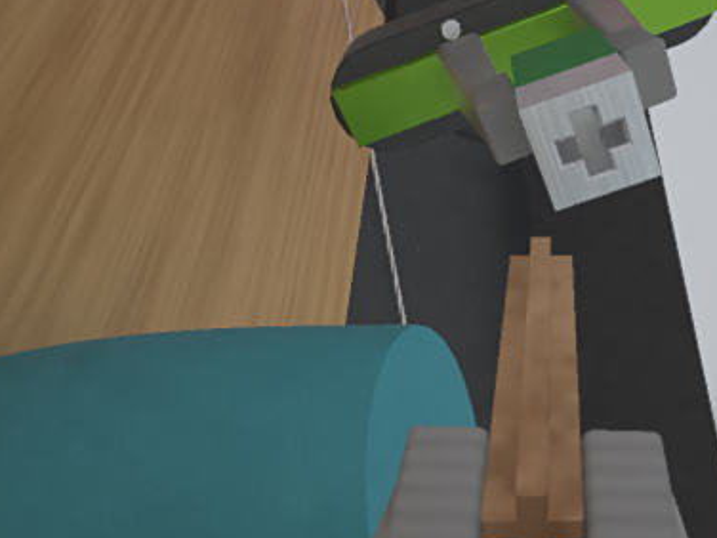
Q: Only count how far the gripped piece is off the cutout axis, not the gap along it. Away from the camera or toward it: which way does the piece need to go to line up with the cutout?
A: toward
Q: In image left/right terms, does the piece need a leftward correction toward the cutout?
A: No
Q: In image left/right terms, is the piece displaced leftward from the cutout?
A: Yes
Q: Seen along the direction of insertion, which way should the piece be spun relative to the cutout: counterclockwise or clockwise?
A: It should be spun counterclockwise.
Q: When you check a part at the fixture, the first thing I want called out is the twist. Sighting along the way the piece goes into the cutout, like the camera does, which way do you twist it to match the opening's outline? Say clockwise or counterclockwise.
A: counterclockwise
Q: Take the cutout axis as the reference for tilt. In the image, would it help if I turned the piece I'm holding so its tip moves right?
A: No
